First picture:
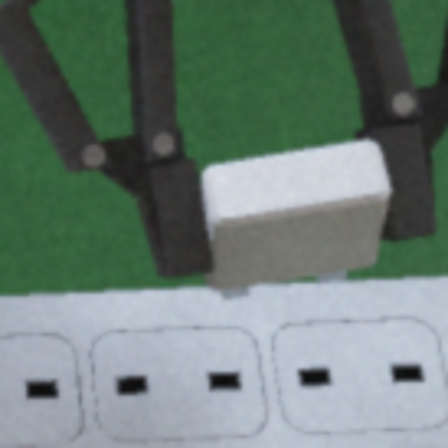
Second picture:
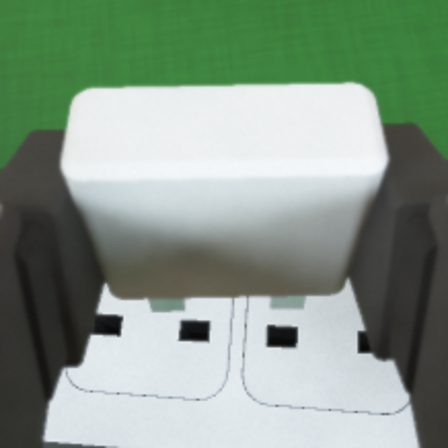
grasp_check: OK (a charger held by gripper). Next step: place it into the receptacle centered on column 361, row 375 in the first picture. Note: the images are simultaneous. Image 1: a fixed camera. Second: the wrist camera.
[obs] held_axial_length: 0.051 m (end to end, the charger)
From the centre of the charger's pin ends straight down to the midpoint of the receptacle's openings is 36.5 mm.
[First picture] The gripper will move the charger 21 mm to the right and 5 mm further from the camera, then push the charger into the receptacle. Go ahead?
No. Tilt the charger's tail end 12.3 degrees further from the camera, pivoting on its tip. Twist it 6.2 degrees clockwise, as seen from its tail end. Then make that move, and slide it straight in.
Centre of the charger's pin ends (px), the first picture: (281, 283)
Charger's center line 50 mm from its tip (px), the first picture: (296, 182)
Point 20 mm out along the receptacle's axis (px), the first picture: (370, 324)
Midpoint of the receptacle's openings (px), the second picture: (150, 327)
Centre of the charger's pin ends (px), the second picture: (227, 301)
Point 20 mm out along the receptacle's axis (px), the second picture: (133, 310)
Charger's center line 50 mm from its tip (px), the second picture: (223, 126)
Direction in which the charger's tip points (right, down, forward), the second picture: [0.00, 0.56, 0.83]
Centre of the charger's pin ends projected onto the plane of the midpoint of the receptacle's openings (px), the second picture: (238, 336)
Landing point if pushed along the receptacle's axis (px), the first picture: (268, 377)
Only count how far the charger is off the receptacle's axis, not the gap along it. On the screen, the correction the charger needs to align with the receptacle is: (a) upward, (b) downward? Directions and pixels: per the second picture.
(a) upward
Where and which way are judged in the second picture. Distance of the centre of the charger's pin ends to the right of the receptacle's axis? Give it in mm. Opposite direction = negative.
22
